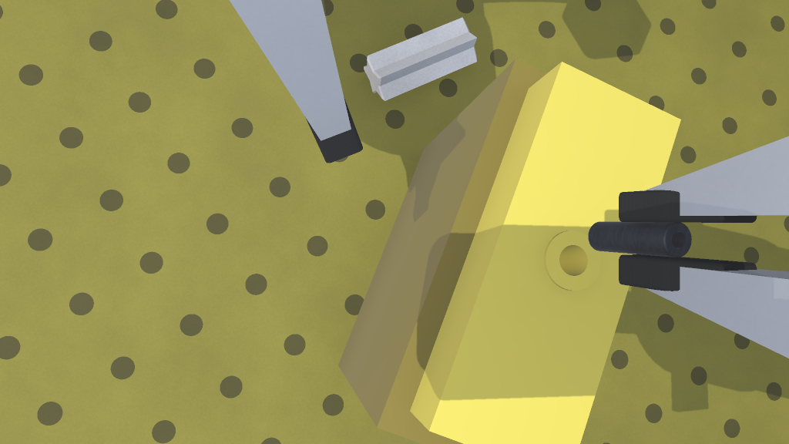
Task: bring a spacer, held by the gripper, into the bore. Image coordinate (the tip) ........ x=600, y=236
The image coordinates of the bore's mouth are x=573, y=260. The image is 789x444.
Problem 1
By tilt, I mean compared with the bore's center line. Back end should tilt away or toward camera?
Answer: toward
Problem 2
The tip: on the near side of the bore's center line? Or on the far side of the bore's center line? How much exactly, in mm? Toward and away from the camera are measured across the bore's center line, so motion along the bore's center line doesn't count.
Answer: 3.1 mm to the far side
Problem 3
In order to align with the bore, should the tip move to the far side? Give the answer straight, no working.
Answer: no
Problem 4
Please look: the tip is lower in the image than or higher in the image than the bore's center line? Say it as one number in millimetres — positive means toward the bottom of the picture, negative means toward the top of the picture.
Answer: -5.2
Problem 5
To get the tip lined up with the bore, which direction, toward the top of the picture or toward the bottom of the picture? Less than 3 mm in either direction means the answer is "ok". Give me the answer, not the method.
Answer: down
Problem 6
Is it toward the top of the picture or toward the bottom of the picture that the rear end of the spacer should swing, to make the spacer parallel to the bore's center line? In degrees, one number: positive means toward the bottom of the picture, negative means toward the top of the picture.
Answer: -7
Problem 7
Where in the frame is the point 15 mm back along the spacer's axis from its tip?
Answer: x=645, y=238
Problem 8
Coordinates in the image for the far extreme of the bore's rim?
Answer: x=587, y=258
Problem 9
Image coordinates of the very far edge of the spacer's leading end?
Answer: x=612, y=234
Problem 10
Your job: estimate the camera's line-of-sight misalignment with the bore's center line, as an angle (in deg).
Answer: 28
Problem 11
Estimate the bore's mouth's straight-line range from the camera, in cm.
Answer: 15.5 cm
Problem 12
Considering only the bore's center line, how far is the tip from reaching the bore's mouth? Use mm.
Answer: 9.2 mm
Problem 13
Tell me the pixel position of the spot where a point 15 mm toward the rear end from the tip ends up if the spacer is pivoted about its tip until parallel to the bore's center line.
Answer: x=637, y=230
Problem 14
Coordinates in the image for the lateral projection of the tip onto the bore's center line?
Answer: x=592, y=258
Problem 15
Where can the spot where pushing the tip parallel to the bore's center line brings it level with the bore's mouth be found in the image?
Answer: x=581, y=239
